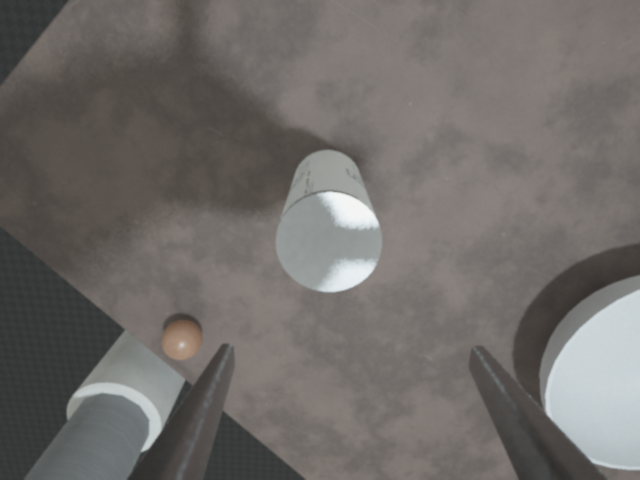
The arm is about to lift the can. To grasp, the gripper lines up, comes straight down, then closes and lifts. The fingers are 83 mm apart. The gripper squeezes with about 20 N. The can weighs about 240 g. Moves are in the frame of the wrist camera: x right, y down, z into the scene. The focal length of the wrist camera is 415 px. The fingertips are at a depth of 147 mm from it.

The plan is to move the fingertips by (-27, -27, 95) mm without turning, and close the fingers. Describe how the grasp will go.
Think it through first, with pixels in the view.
Open fingertips: (222, 264) and (364, 264)
Their height above the table: 106 mm
Way in: clear.
The fingers overlap it by 28 mm from their tips.
They only catch its edge, so the first finger pushes it aside.
Answer: A finger catches its edge, and pushes it aside.

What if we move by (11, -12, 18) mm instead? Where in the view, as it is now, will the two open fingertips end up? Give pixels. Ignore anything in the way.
(270, 311) and (480, 313)
